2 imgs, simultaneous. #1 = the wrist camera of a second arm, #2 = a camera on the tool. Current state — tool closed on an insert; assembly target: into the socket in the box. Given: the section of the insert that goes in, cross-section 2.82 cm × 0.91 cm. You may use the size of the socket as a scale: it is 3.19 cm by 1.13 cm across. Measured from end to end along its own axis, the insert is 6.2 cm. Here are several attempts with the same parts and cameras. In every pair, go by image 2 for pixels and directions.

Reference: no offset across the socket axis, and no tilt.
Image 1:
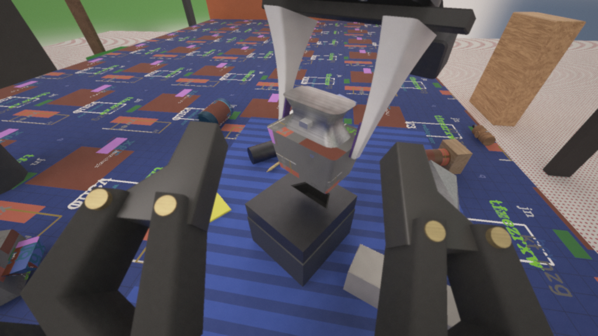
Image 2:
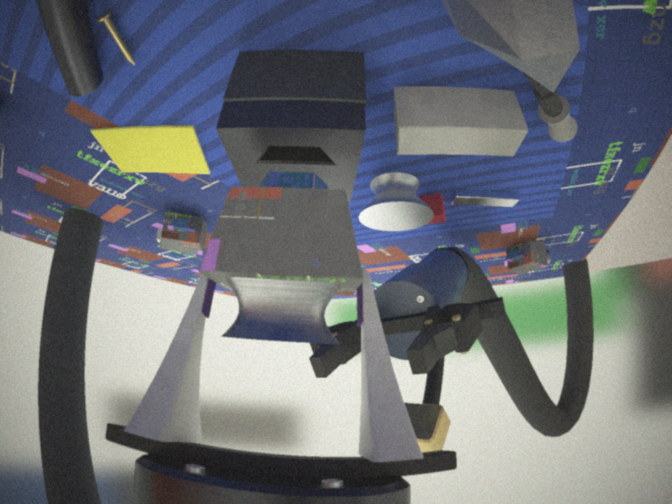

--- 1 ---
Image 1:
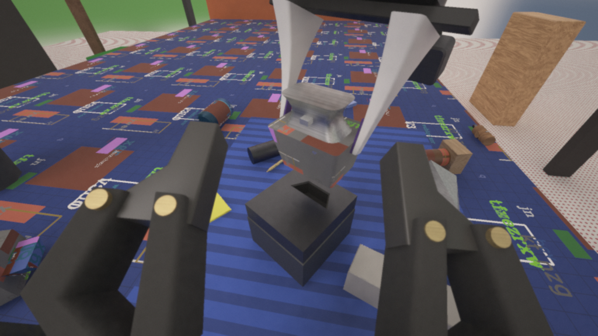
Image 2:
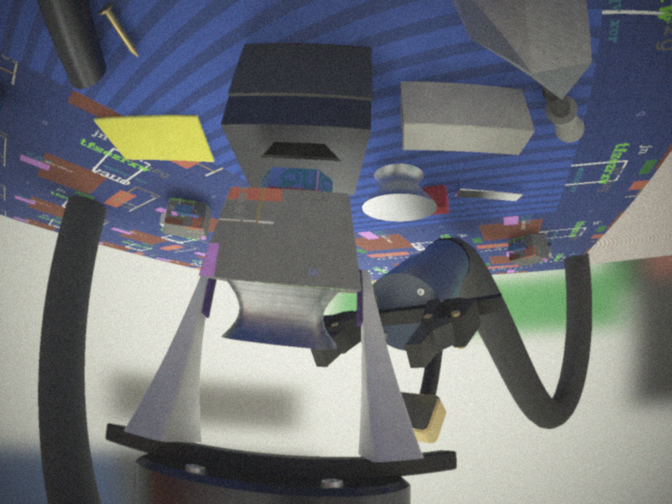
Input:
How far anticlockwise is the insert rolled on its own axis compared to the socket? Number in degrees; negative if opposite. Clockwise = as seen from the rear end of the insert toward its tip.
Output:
2
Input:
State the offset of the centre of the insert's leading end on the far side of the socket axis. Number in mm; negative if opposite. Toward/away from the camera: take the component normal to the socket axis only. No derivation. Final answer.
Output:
-5
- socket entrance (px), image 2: (299,151)
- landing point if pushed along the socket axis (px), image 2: (299,145)
